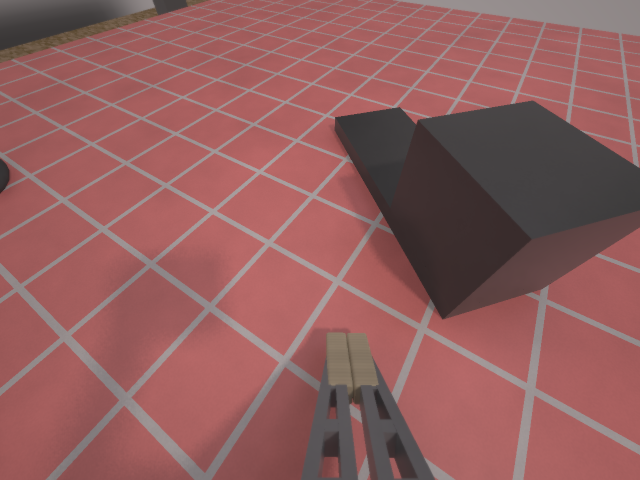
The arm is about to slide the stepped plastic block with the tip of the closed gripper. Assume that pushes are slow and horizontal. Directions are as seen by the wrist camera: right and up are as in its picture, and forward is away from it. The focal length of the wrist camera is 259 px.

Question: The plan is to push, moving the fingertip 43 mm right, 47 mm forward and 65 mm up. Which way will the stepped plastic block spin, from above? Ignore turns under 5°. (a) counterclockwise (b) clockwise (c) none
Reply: b
